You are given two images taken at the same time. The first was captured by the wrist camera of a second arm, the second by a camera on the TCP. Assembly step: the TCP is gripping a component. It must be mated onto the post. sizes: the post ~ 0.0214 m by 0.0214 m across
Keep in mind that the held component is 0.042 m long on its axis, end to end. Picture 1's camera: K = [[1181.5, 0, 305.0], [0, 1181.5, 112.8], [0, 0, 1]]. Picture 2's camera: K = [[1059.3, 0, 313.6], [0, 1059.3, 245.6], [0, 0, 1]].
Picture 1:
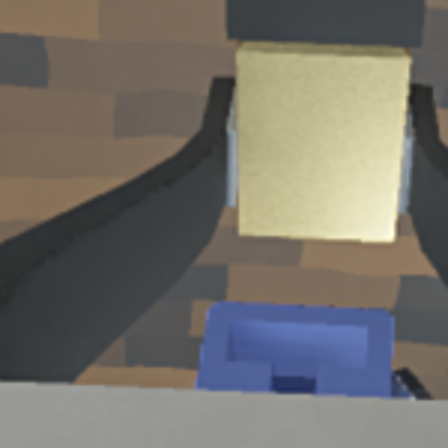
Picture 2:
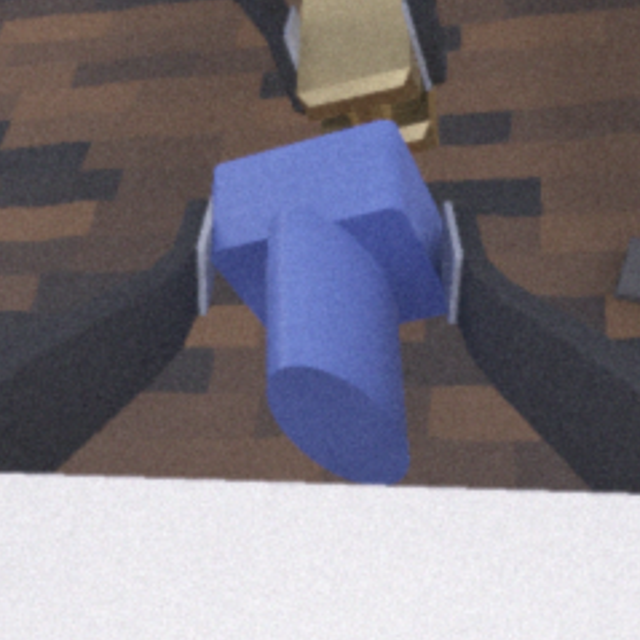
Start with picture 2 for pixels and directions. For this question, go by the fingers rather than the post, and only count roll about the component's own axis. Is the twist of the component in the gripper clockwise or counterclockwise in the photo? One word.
counterclockwise

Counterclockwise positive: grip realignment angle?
-21.5°

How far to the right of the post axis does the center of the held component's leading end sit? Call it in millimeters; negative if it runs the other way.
-6.2

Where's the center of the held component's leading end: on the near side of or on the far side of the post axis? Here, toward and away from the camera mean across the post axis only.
near side

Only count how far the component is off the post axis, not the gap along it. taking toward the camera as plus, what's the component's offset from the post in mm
+10.9 mm

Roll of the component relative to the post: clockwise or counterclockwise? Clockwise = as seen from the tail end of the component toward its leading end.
counterclockwise

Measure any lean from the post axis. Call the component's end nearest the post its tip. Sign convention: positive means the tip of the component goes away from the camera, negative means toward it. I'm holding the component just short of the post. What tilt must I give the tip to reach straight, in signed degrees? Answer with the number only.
3.0

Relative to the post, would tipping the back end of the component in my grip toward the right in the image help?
No
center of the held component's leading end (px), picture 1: (293, 380)
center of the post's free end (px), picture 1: (317, 197)
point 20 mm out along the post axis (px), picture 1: (313, 291)
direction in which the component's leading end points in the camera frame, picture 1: [-0.01, -0.75, -0.66]
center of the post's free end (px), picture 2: (369, 129)
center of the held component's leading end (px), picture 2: (332, 198)
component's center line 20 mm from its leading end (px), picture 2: (337, 301)
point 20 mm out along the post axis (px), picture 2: (369, 210)
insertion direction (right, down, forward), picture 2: [0.03, -0.78, 0.63]
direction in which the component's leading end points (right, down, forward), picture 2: [-0.02, -0.81, 0.59]
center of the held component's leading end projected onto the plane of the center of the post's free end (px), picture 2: (335, 85)
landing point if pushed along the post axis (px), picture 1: (296, 255)
